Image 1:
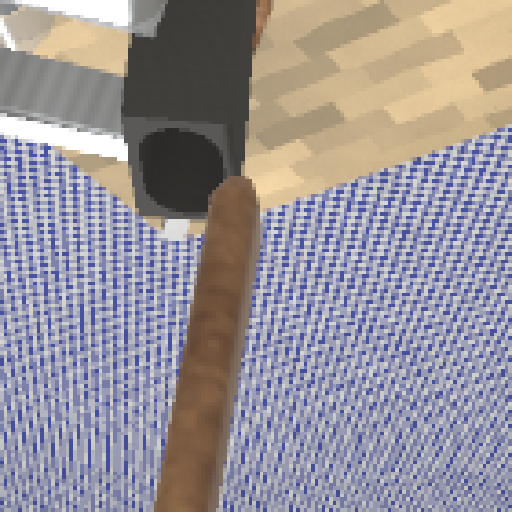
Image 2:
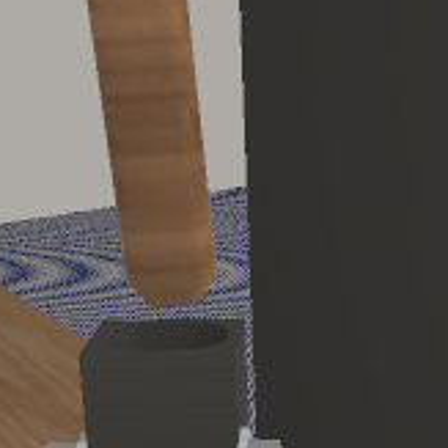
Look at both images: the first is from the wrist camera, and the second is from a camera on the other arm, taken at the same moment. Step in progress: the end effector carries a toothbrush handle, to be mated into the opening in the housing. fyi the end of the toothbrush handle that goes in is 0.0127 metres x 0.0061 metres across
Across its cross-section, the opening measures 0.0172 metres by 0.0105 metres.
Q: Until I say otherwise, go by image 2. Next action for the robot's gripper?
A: Swing the toothbrush handle's tail end 3° to the right and 3° further from the camera, pivoting on its leading end. Roll it 2° clockwise, as seen from its tail end. Move the toothbrush handle 2 mm to the left and 7 mm nearer to the camera. Then slide it straight in.

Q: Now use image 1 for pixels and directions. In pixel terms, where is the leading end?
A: (241, 194)

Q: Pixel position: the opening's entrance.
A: (183, 173)

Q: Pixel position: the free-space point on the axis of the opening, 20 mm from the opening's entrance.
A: (168, 309)

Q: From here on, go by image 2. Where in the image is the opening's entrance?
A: (165, 335)

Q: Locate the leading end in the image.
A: (175, 301)

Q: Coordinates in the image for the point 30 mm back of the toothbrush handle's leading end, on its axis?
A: (149, 93)

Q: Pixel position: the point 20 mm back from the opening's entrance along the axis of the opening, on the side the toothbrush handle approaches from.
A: (156, 192)

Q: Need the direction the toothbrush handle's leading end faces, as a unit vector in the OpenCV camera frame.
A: [0.05, 0.94, 0.34]

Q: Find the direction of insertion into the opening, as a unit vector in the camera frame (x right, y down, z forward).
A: [0.00, 0.96, 0.28]

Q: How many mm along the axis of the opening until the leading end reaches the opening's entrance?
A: 2 mm

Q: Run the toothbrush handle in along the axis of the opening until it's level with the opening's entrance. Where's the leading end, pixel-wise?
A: (176, 317)

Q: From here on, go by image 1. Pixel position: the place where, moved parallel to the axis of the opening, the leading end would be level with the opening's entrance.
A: (242, 179)

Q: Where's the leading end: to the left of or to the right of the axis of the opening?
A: Right

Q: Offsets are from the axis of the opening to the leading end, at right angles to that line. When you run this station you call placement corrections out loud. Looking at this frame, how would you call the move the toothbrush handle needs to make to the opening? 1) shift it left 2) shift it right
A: 1
